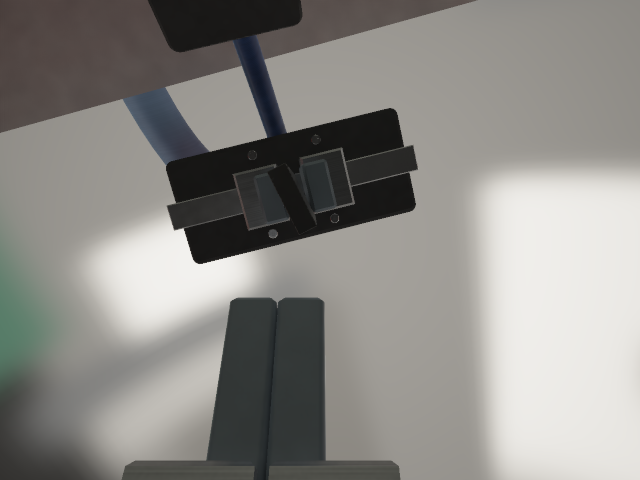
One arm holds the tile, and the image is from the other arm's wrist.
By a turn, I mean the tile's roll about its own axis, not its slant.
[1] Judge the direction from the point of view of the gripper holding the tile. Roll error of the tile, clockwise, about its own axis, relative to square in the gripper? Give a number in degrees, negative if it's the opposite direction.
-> 13
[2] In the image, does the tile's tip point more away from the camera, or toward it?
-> toward
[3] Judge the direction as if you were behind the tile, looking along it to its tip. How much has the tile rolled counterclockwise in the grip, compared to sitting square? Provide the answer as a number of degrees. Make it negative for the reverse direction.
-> -13
